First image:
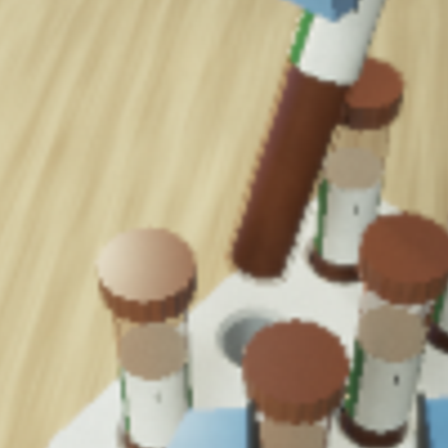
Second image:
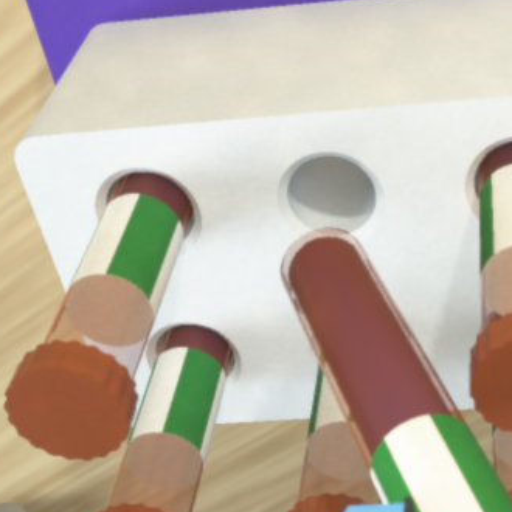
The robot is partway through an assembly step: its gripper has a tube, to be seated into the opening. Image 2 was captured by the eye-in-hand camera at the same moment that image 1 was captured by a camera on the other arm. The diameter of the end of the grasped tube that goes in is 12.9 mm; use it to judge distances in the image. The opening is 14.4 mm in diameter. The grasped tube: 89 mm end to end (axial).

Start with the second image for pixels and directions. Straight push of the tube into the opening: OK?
No. Swing the tube's rear end 21 degrees left and 5 degrees to the far side, pivoting on its tip. Move the tube 1.6 mm to the far side. Then guide it straight in.
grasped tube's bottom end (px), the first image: (255, 268)
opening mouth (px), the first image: (256, 339)
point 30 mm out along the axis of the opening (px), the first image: (260, 240)
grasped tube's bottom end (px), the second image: (321, 263)
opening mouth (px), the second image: (330, 201)
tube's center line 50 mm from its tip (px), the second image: (440, 491)
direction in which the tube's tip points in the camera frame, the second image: [-0.33, -0.64, 0.69]
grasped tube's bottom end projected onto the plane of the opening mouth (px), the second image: (333, 192)
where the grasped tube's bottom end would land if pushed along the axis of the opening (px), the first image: (253, 333)
